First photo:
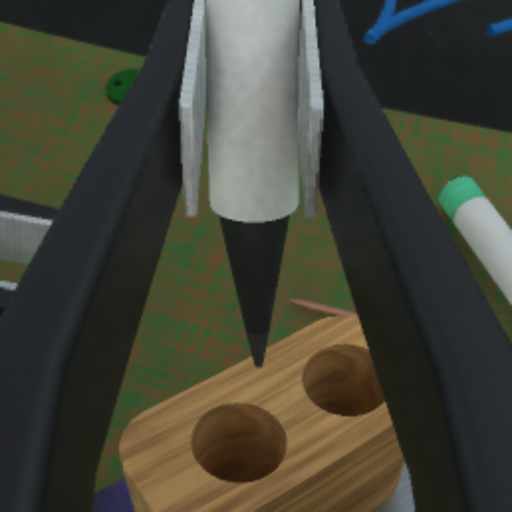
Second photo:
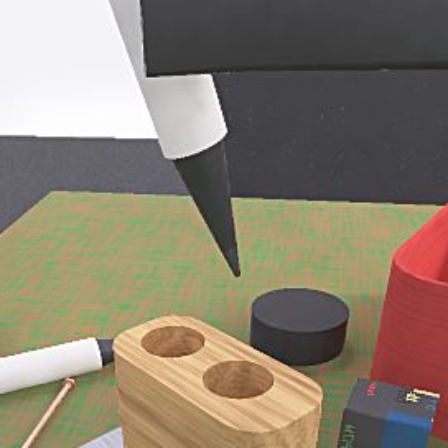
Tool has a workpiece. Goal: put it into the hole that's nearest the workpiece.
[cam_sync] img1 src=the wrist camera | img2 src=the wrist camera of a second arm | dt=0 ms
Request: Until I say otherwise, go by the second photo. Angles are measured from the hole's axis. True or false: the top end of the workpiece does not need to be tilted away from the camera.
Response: False
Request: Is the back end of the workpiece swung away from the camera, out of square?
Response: No
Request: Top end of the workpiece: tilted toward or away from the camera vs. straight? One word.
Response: toward
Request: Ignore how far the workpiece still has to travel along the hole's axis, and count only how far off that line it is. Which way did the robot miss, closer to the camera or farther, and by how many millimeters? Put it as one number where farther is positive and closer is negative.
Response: +4.2 mm
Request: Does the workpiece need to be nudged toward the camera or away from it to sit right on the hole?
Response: Toward it
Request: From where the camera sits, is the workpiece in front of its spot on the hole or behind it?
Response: behind
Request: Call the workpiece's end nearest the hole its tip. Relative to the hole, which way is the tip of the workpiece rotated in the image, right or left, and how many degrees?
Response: Right, 18 degrees
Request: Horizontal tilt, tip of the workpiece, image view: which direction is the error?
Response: Right
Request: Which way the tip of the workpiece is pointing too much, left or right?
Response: It points too much to the right.
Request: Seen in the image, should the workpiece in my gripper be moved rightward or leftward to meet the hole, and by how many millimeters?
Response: Rightward, 1.1 mm
